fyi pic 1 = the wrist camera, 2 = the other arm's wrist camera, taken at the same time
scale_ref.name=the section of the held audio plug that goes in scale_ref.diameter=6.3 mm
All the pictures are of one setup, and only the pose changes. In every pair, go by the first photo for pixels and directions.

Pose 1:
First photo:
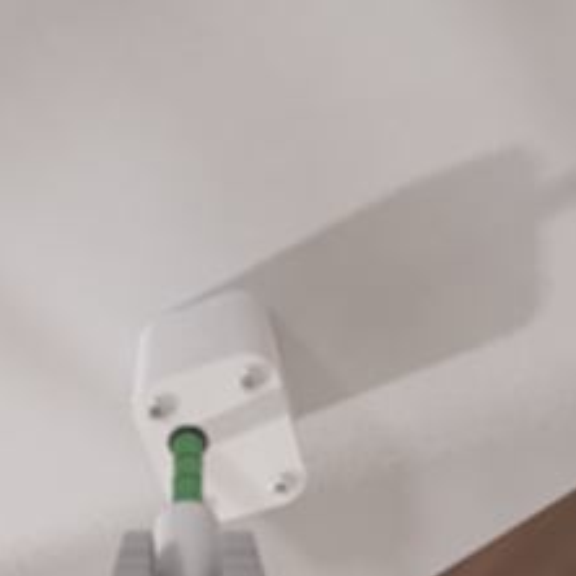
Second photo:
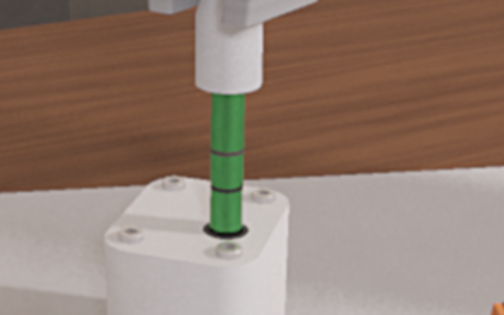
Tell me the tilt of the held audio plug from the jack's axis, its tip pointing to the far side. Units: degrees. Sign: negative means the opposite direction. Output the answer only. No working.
0
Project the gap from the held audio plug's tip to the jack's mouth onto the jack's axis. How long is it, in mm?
0 mm

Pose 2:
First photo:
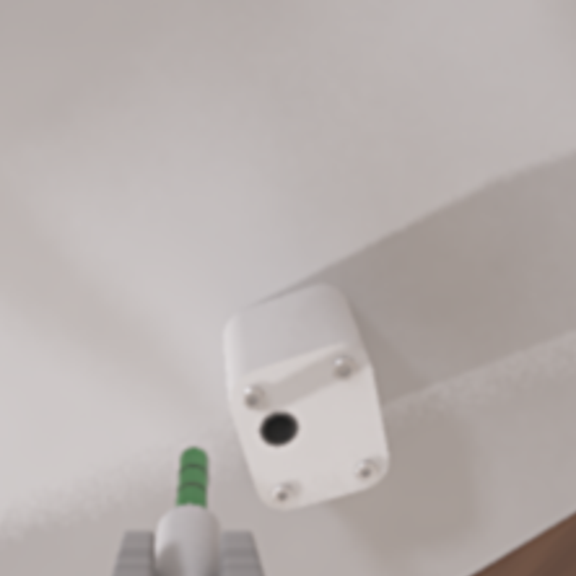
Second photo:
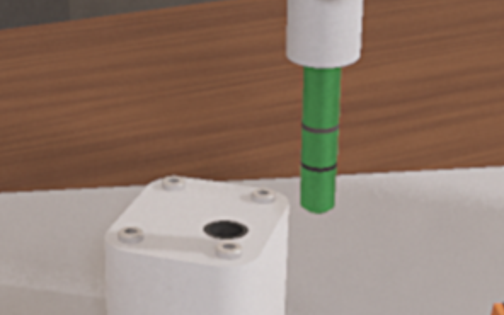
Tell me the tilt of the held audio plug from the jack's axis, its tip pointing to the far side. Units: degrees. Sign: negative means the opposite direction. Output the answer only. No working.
5
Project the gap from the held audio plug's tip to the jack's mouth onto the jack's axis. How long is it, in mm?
10 mm

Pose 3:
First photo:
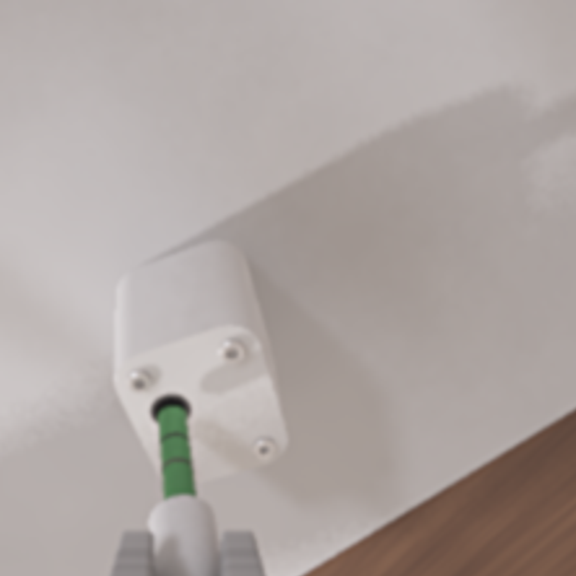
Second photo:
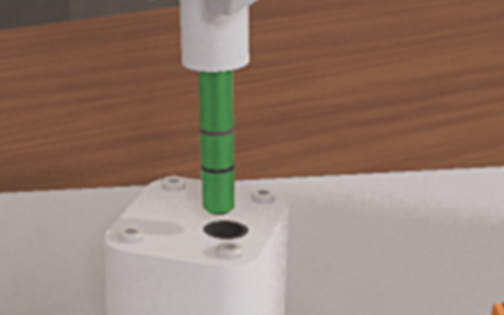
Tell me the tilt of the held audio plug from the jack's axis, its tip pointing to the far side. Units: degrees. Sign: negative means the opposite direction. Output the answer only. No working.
1
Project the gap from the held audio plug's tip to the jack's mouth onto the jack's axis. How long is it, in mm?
5 mm

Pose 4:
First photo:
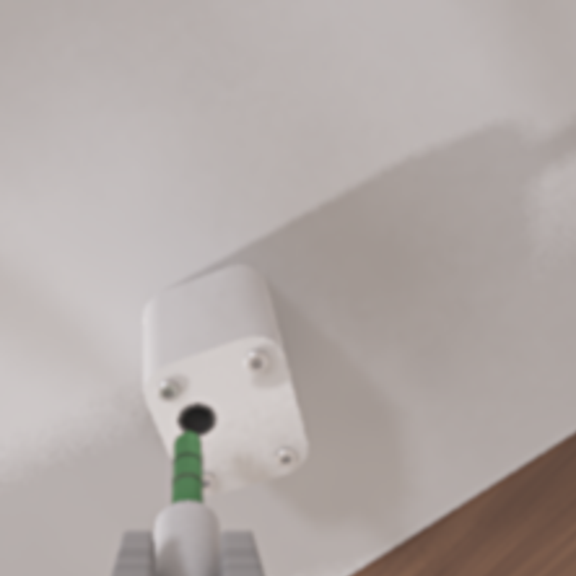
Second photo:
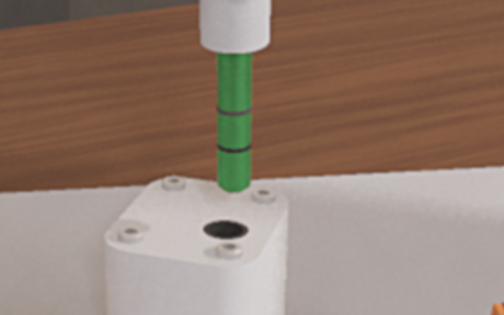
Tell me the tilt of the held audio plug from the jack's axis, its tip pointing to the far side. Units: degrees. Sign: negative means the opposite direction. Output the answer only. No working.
5
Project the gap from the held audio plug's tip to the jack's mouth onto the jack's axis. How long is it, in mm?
10 mm

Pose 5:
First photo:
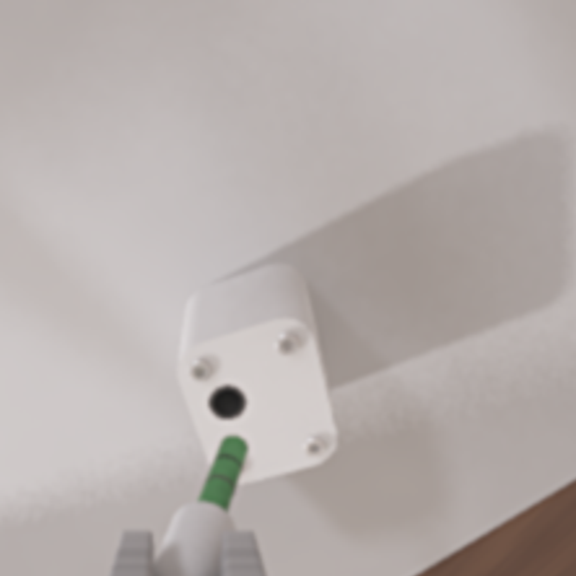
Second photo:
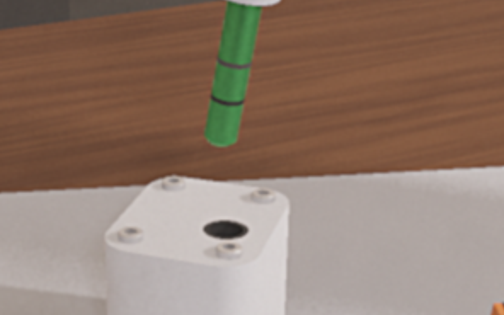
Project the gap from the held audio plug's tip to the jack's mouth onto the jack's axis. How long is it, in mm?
18 mm
